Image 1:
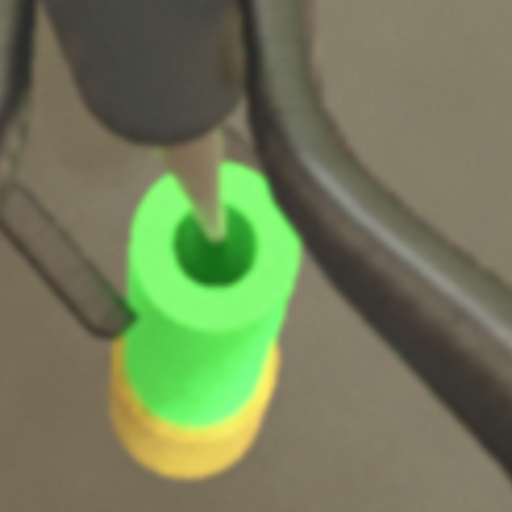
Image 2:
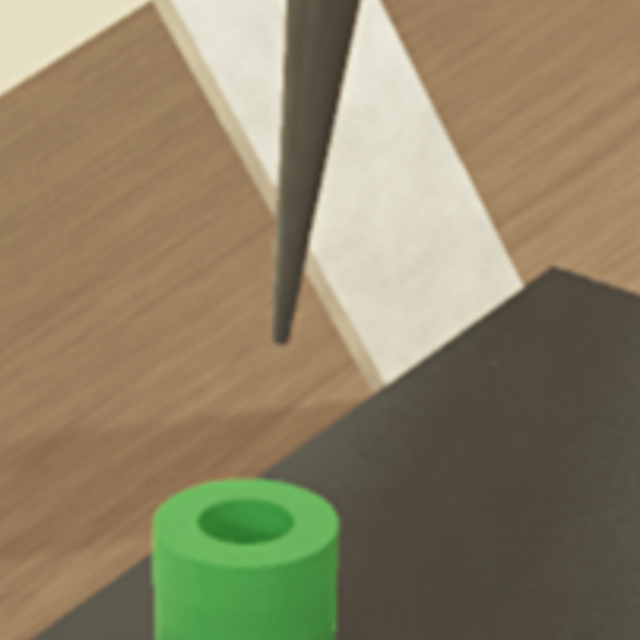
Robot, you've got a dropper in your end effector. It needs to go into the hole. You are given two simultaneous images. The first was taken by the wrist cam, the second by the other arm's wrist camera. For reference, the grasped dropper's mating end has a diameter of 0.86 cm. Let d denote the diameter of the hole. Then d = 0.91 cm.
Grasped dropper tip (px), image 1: (215, 231)
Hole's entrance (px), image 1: (215, 245)
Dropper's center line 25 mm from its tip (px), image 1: (191, 150)
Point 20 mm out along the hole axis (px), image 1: (226, 187)
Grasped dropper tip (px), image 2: (279, 340)
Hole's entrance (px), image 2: (245, 521)
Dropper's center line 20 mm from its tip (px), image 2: (306, 132)
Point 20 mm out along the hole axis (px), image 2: (246, 321)
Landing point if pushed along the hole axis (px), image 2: (277, 511)
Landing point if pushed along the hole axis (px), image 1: (206, 278)
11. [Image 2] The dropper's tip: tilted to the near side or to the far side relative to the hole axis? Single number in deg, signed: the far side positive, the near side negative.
5
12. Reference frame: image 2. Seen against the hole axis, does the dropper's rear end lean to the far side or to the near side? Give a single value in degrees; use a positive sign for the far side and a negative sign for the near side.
-5
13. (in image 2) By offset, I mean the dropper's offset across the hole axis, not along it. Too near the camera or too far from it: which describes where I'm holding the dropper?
Too far from it.
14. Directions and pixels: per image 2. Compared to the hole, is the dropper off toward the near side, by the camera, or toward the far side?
Toward the far side, 2 mm.
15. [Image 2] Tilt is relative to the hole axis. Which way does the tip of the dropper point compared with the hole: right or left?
Left
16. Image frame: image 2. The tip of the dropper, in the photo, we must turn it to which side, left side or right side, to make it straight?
right
